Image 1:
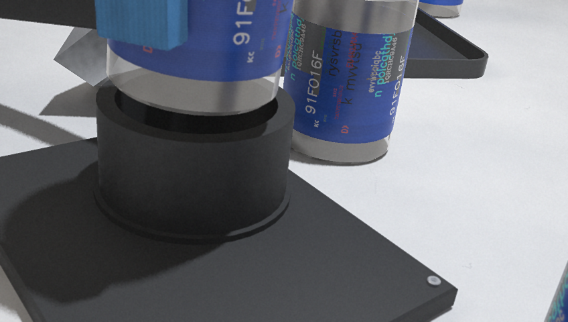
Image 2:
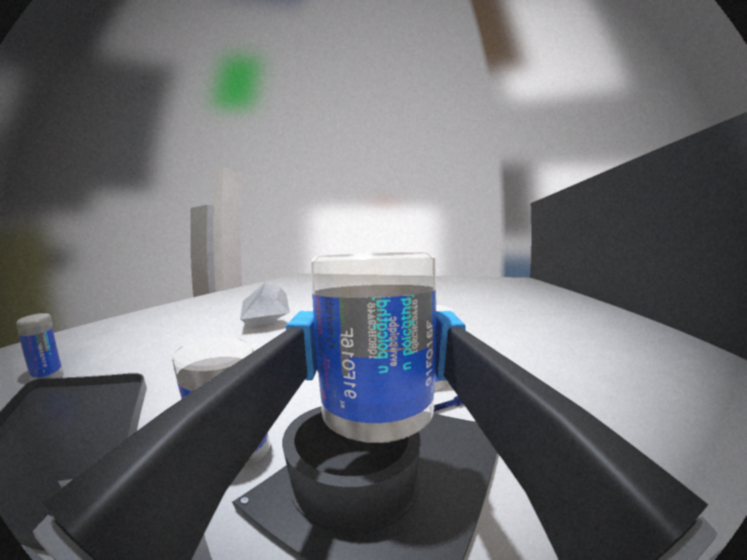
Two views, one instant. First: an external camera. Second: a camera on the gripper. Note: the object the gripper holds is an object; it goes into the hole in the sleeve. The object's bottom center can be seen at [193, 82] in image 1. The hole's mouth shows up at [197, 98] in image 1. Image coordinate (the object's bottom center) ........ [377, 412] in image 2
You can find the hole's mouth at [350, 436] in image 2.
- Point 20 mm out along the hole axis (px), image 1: [200, 40]
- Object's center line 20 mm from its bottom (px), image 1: [200, 18]
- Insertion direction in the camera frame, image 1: [-0.10, 0.88, 0.47]
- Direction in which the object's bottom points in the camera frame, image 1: [-0.17, 0.87, 0.46]
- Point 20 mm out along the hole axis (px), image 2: [349, 402]
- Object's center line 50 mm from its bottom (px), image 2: [374, 309]
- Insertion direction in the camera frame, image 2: [0.00, 0.99, 0.12]
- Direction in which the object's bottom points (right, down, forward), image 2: [0.03, 1.00, 0.06]
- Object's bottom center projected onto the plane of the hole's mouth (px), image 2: [377, 430]
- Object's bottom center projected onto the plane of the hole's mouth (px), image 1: [192, 115]

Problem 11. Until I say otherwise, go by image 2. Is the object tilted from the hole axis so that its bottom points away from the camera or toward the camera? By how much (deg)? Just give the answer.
Toward, 3.2 deg

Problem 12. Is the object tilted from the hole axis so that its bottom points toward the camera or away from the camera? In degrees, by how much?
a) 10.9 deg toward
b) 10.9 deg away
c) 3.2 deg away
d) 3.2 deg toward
d

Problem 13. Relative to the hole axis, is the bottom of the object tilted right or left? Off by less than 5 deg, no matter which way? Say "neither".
neither

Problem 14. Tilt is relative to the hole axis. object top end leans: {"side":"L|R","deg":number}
{"side":"L","deg":1.6}

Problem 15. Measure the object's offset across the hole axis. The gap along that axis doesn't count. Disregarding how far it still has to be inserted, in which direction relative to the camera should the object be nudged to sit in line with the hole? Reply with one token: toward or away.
toward

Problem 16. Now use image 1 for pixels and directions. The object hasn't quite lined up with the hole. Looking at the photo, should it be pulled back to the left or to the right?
It should be pulled back to the right.

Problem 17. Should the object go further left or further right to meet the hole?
right
